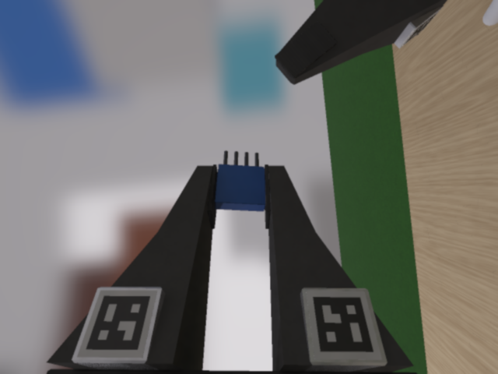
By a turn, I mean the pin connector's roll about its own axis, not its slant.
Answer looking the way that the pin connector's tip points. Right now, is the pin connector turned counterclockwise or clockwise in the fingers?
Clockwise
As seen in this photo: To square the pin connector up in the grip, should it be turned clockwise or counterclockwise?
Counterclockwise
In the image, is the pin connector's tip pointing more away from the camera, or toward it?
Away
